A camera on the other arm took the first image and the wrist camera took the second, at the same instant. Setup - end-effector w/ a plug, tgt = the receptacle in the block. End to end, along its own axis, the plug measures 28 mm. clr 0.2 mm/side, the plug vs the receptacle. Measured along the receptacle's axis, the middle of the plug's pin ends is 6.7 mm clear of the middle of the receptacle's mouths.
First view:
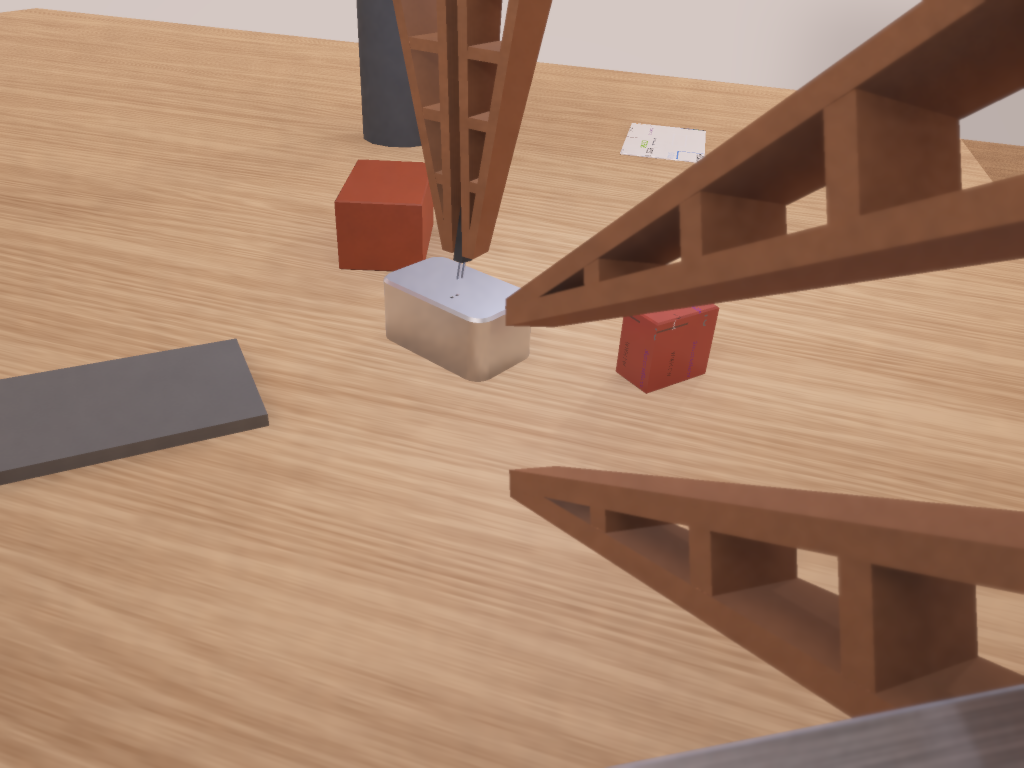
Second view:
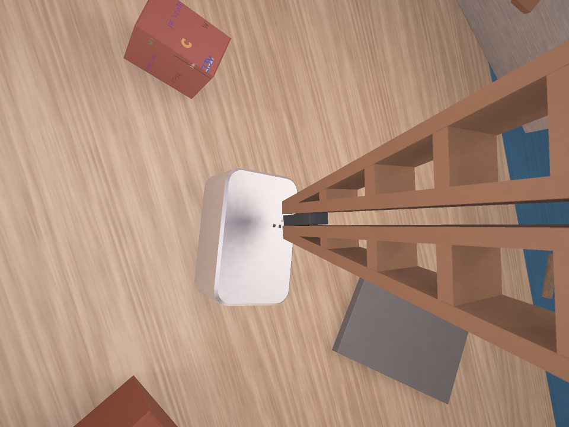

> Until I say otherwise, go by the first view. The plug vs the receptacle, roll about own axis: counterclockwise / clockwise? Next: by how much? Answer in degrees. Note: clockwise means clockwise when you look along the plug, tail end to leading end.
Hard to tell from this view: probably between 18 degrees clockwise and 11 degrees counterclockwise. I'd look again from closer, or from another side.
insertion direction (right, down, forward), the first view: [-0.05, 0.85, 0.53]
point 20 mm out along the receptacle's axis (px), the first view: (455, 239)
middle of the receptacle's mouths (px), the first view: (454, 295)
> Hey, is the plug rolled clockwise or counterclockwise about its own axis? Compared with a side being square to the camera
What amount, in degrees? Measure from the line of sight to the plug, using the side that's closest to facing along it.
Unclear from this view: probably between 52 degrees clockwise and 5 degrees clockwise. I'd look again from closer, or from another side.
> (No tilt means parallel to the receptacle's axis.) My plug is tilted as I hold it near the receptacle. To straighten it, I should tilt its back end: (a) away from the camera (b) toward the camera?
b
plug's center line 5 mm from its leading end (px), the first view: (462, 264)
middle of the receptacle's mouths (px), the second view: (277, 225)
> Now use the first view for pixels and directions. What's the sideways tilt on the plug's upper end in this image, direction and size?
Right, 7°
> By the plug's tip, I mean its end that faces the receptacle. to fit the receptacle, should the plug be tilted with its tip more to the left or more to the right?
right
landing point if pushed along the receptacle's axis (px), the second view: (276, 221)
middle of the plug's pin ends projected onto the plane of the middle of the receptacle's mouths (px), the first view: (459, 297)
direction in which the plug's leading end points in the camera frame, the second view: [-0.35, 0.04, 0.94]
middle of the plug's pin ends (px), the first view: (460, 278)
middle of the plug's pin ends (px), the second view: (285, 220)
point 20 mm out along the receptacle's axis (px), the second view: (307, 226)
